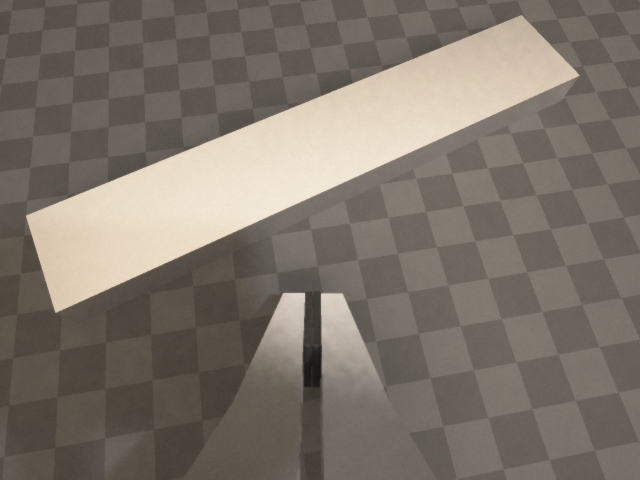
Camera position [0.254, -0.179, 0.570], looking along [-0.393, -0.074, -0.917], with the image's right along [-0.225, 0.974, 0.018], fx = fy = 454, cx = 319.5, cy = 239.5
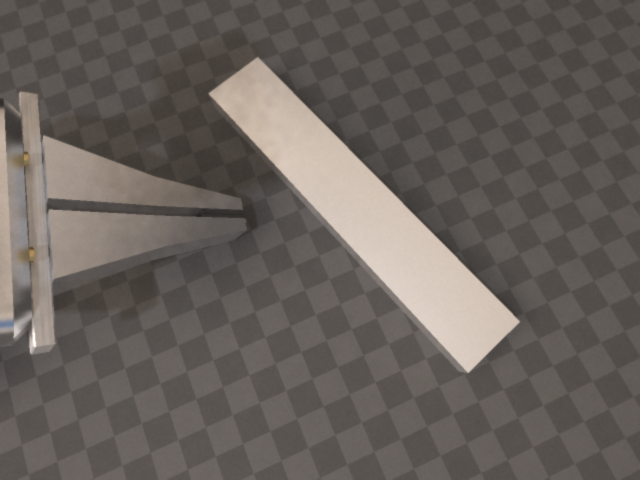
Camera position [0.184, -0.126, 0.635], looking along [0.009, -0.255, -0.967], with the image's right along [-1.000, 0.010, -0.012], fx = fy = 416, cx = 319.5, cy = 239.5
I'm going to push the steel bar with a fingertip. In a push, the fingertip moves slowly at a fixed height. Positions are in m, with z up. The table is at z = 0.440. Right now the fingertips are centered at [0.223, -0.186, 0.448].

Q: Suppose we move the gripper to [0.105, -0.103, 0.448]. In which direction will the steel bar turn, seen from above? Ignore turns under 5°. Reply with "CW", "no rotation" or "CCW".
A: no rotation
